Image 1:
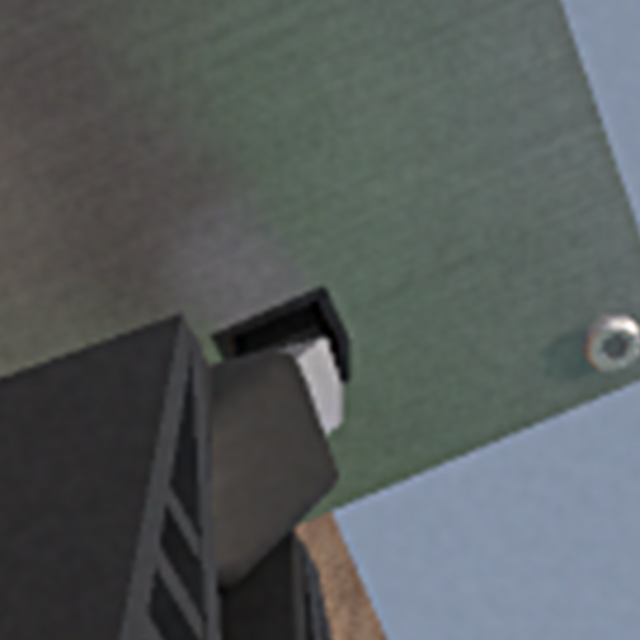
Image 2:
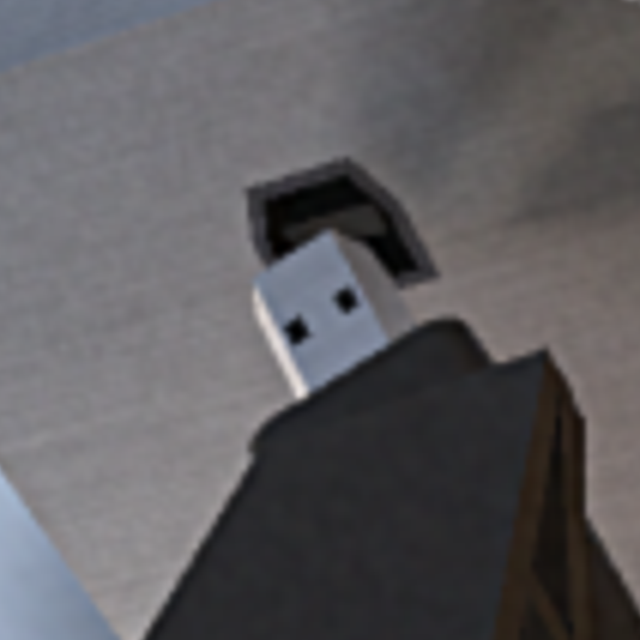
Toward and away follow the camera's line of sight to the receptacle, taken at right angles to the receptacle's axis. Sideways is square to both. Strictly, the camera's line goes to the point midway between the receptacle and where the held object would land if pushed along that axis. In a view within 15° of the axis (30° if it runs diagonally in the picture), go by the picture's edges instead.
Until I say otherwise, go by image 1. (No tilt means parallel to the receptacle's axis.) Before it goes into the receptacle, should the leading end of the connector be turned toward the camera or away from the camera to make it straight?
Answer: toward
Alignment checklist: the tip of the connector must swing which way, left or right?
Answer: left
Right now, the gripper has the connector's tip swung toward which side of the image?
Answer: Right
